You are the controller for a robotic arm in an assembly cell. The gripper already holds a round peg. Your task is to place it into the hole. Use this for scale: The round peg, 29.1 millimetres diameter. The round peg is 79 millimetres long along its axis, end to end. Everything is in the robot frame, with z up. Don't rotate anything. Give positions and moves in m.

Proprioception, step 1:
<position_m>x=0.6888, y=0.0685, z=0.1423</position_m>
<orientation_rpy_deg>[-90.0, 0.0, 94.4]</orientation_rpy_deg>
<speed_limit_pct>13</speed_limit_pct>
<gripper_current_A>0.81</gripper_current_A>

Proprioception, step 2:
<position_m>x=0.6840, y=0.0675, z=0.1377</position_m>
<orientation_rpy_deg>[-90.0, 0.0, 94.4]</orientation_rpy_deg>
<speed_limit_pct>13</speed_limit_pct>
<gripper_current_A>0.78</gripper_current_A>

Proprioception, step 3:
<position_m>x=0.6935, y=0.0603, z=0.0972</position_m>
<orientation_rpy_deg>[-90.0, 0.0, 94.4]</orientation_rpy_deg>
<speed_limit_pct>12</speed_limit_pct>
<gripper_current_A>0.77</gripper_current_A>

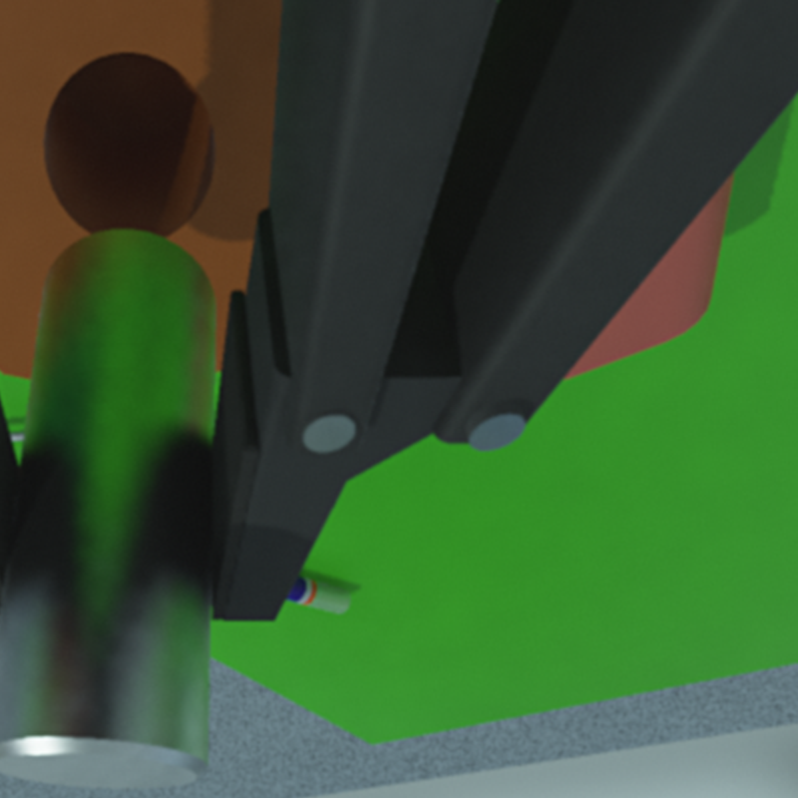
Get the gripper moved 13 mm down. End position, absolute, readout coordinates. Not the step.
x=0.6935, y=0.0603, z=0.0842

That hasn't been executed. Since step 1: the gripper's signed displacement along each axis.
x=0.0047, y=-0.0082, z=-0.0451
